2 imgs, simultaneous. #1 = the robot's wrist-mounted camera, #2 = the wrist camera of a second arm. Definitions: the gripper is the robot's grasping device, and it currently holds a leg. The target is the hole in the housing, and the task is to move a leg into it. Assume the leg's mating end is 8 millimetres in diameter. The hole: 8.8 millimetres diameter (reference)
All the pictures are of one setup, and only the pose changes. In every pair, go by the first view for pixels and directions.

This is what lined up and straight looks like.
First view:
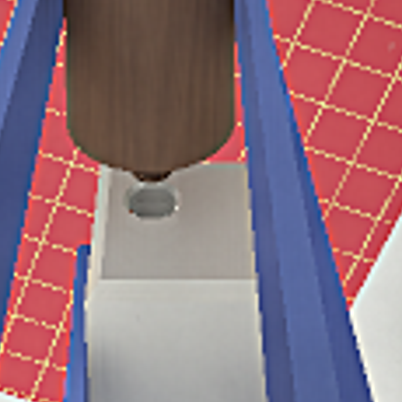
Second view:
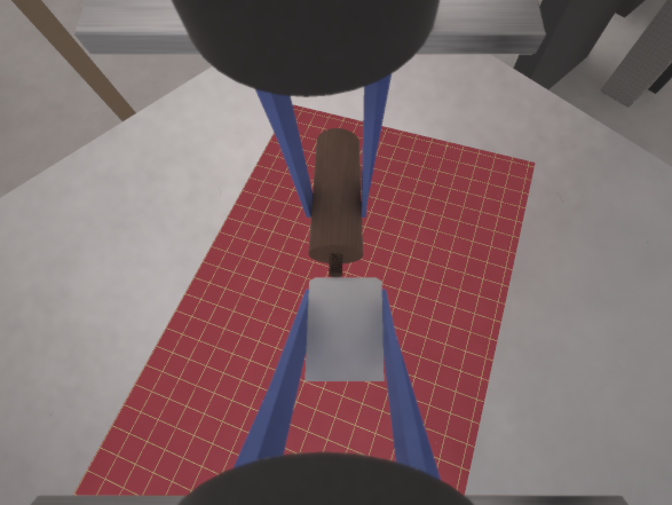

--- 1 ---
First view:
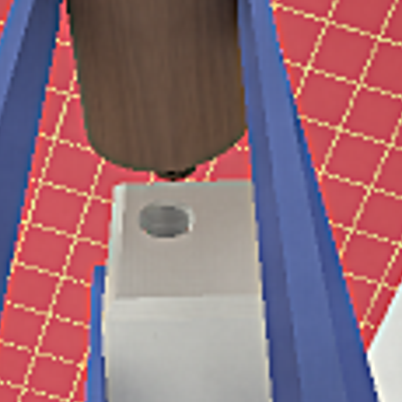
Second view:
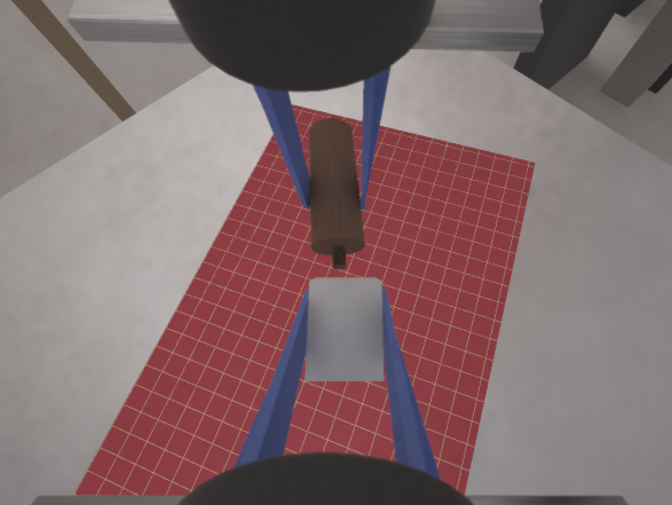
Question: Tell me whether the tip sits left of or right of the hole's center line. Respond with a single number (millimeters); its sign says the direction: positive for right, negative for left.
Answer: +2
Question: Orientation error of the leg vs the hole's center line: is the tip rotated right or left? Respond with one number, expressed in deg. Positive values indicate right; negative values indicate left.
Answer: +4
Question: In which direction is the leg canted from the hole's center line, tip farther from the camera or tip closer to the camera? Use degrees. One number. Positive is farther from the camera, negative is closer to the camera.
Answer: +2

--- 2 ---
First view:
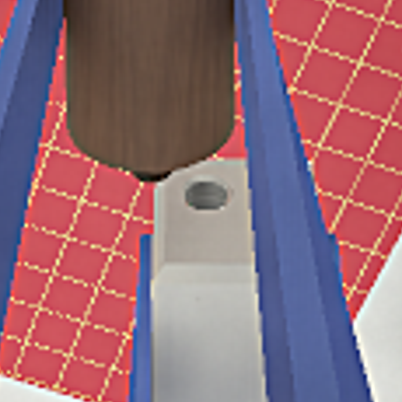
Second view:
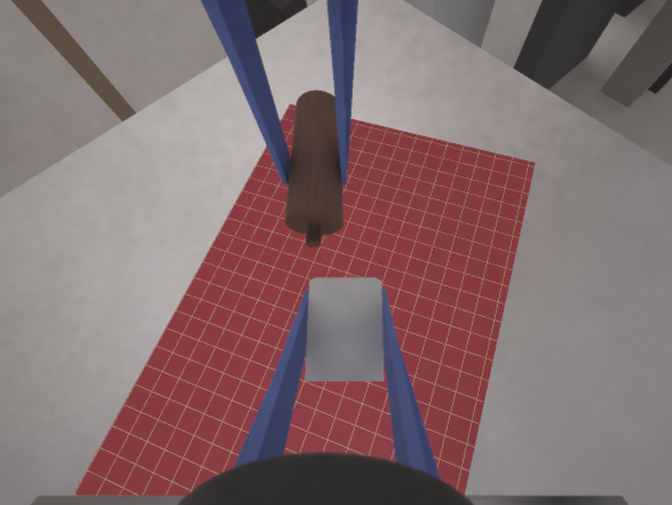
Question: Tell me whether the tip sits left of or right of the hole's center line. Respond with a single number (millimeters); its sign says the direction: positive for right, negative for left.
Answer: -10
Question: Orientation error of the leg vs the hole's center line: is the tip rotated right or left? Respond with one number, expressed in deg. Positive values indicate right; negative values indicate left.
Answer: 0
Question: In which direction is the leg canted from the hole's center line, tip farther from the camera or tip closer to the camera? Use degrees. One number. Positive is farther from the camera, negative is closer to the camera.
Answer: 0

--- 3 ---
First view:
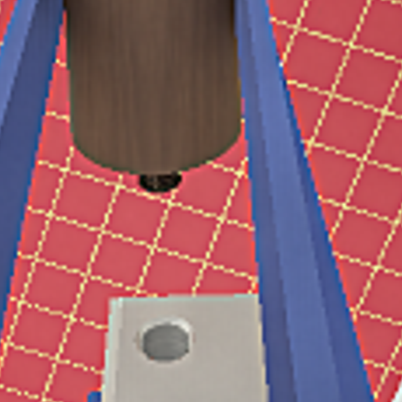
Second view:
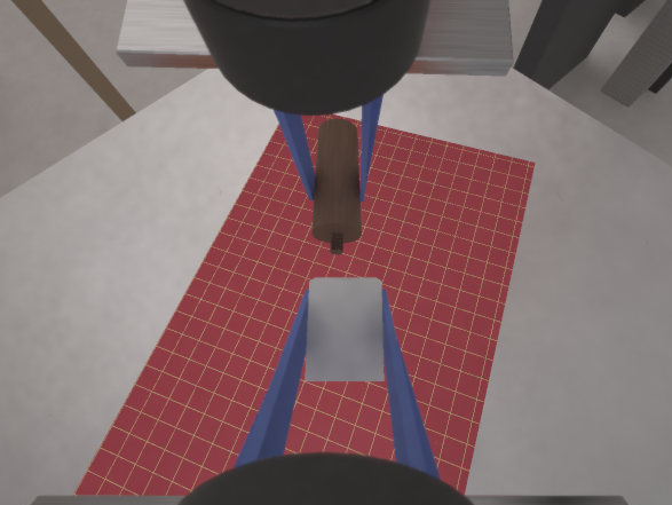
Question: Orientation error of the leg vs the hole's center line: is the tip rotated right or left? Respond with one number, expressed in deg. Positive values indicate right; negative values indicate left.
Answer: 0
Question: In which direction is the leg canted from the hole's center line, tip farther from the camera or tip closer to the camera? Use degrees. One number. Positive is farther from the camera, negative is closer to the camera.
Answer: 0

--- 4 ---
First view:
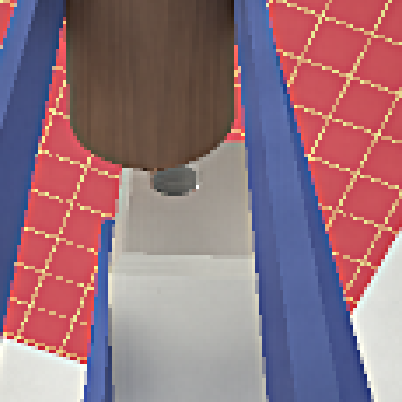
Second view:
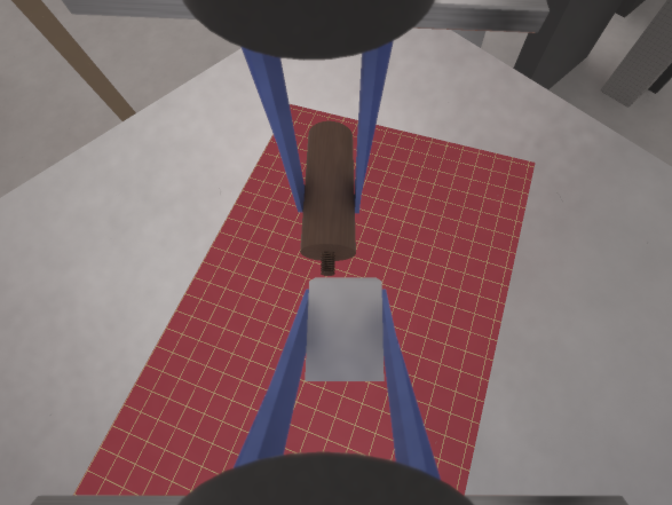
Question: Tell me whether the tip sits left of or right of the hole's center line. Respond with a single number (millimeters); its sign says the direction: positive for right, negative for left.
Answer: -4
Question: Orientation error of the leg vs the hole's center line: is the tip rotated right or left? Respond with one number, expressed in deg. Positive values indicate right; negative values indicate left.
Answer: 0
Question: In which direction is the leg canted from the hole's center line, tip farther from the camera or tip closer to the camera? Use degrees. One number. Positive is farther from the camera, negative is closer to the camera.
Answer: +2
